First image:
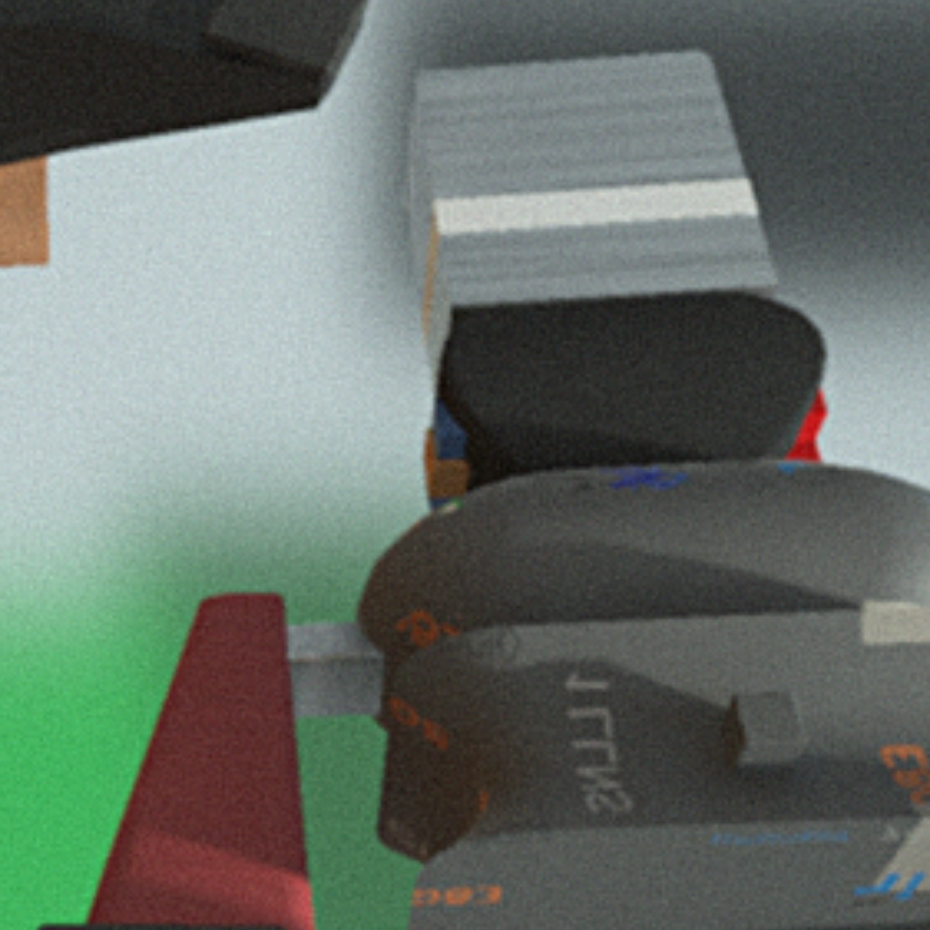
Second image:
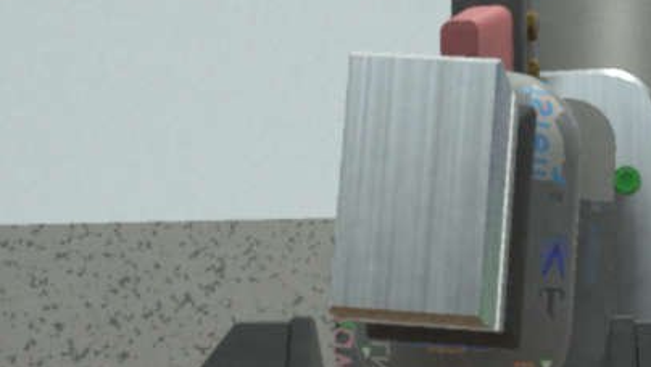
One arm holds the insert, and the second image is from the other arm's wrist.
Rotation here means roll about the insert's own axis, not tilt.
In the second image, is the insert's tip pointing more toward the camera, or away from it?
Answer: toward

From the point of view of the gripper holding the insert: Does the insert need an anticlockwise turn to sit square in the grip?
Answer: no
